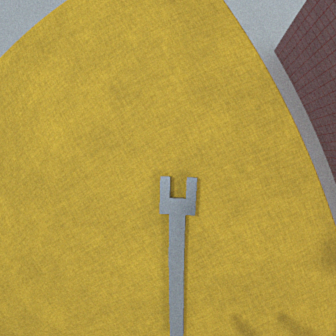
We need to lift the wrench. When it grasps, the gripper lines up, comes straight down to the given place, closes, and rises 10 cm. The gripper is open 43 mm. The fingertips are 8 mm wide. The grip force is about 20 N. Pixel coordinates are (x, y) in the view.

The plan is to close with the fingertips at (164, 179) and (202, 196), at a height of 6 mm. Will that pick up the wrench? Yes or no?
No
